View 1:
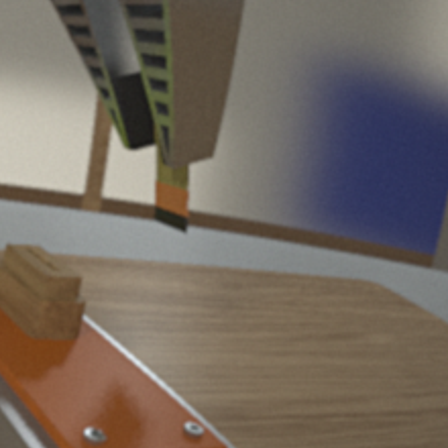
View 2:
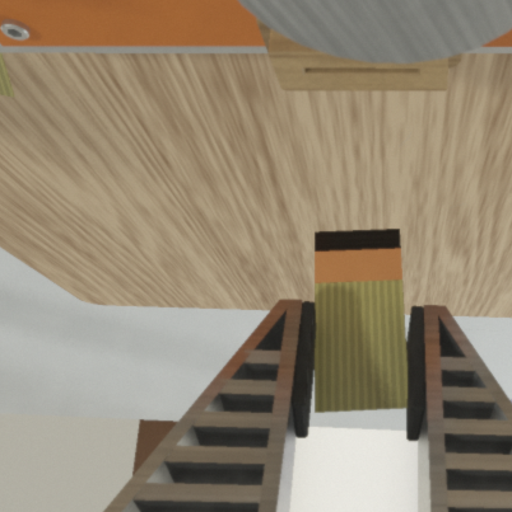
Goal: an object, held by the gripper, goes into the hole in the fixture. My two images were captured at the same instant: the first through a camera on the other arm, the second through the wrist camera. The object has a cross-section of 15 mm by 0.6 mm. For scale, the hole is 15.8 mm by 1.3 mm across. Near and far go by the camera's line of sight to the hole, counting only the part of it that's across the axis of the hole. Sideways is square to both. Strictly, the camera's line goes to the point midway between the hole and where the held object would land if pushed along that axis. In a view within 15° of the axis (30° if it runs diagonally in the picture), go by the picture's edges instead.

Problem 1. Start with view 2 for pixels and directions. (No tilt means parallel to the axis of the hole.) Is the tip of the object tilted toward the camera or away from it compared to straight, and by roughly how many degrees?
Away from the camera, 8°
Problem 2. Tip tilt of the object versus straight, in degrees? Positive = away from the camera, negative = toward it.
+8°
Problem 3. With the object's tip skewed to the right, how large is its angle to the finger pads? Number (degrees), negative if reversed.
-4
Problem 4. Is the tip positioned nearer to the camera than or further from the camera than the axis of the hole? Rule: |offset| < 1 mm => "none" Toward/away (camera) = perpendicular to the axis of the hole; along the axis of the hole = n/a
further
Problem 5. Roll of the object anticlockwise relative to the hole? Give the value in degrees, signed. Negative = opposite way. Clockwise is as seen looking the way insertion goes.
-3
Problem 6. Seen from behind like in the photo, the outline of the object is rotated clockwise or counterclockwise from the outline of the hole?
clockwise
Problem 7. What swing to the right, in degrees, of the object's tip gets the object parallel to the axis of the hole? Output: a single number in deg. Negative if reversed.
4
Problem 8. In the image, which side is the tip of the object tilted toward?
Left
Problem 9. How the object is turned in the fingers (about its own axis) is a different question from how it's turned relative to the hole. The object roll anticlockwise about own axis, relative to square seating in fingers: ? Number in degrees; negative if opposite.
3
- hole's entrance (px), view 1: (42, 259)
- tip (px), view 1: (170, 226)
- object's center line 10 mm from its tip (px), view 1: (171, 185)
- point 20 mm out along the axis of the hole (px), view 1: (56, 174)
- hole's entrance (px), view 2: (361, 72)
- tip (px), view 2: (357, 230)
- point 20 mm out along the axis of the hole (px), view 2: (354, 205)
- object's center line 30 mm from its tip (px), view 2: (361, 395)
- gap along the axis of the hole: 10.8 mm
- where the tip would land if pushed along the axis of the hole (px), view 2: (360, 175)
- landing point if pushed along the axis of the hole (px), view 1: (161, 269)
